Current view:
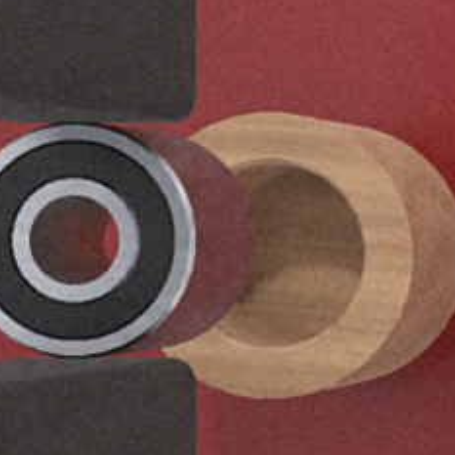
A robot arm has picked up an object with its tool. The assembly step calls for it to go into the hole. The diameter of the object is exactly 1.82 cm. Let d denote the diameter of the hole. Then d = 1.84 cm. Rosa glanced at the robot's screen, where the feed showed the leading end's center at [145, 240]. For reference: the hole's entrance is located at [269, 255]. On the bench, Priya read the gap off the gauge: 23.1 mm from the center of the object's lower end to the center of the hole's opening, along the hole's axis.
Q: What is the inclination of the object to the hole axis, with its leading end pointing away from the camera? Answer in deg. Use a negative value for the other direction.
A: 0
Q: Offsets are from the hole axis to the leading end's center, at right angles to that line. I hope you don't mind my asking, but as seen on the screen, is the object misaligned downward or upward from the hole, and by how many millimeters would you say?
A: Upward, 2 mm
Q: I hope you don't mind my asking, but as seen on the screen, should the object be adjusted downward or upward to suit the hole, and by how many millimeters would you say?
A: Downward, 2 mm
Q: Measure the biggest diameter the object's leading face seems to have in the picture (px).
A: 219
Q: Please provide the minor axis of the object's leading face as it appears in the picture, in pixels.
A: 217
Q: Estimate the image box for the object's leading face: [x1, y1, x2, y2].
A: [36, 130, 255, 349]
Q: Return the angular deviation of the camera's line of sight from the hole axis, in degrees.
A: 27
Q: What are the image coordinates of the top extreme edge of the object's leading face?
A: [144, 130]
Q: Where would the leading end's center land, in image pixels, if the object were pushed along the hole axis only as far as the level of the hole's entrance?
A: [286, 240]
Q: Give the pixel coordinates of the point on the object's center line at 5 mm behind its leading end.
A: [107, 240]
